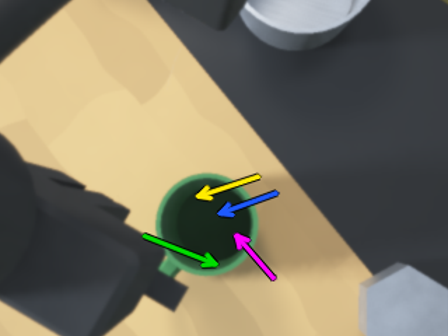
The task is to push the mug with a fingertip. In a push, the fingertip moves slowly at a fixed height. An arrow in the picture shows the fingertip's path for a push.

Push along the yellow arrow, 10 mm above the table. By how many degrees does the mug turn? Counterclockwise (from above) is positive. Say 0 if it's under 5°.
37
